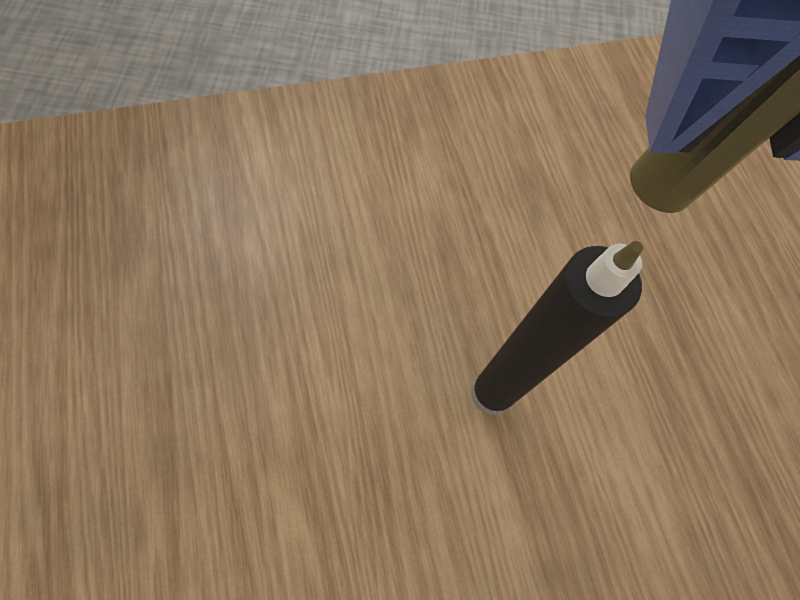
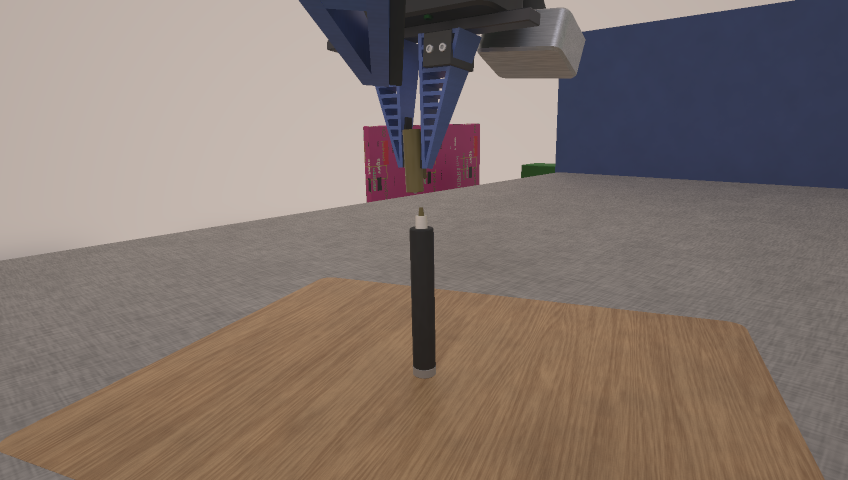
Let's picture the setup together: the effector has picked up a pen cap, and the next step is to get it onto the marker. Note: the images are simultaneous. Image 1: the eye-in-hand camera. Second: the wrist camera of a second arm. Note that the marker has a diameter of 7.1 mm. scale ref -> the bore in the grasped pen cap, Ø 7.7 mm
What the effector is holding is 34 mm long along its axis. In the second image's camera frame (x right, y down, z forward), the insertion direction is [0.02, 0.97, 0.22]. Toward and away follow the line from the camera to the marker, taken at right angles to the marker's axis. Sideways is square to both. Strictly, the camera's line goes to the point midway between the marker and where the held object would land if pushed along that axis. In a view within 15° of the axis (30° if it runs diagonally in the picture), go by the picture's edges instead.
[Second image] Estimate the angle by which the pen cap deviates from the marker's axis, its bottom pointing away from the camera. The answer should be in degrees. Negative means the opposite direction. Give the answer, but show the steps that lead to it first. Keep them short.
If it were straight, the pen cap would be seen about 82° from end-on
It's seen about 85° from end-on
Its top leans 85 - 82 = 3° farther from the camera, so its bottom points closer to the camera
=> -3
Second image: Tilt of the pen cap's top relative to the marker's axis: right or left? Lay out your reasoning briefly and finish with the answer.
Bottom at (415, 191)
30 mm back along its center line: (411, 137)
If it were straight, that would be at (413, 136)
The difference has a component of 1.9 px left
At about 1.83 px/mm, that's 1.9 / 1.83 = 1.0 mm
Its top leans asin(1.0 / 30) = 2° that way, so its bottom points right
=> Left
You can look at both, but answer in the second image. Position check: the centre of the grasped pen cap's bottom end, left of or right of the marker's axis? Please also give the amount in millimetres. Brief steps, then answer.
Bottom at (415, 191), marker at (421, 207)
Gap along the axis ≈ 9.4 mm
Pushed straight on, it lands at (415, 208)
Its miss has a component of 5.7 px left
Scale that way ≈ 1.77 px/mm
Offset = 5.7 / 1.77 = 3.2 mm
=> Left, 3.2 mm
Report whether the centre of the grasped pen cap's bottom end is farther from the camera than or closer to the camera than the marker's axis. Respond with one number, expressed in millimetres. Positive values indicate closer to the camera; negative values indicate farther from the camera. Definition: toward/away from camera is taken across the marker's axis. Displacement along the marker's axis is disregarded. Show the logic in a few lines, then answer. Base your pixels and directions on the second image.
The second image: bottom at (415, 191), marker at (421, 207)
The first image: bottom at (660, 184), marker at (636, 246)
Let g be the gap along the axis, d the offset away from the second image's camera, and s the offset to the right in the second image
s ≈ -3.2 mm
In the second image it looks 8.6 mm out along the axis: 0.99 g + 0.16 d = 8.6
In the first image it looks -3.8 mm across the axis (right is positive): 0.99 d - 0.12 s = -3.8
Solving: g = 9.4 mm, d = -4.2 mm
=> +4.2
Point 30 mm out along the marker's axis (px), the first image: (766, 115)
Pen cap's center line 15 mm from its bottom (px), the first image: (731, 115)
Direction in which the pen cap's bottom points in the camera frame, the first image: [-0.13, 0.36, 0.92]
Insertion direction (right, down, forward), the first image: [-0.07, 0.38, 0.92]
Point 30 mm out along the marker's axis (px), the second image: (420, 153)
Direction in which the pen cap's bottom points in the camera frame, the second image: [0.05, 0.98, 0.17]
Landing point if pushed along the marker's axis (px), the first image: (631, 218)
